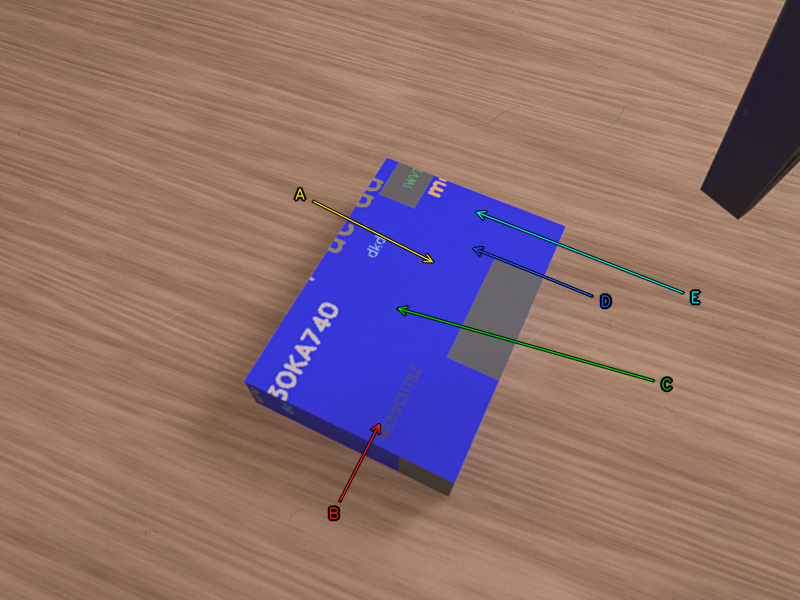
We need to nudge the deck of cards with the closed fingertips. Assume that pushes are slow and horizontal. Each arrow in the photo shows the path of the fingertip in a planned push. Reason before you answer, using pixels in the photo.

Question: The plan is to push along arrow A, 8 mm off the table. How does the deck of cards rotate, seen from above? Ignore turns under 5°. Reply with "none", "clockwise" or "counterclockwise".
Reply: Center of mass: (415, 311)
Path: (313, 201) to (432, 261)
Looking along the push, its line passes 21 mm left of the center of mass.
Pushing on the left turns it clockwise.
Answer: clockwise
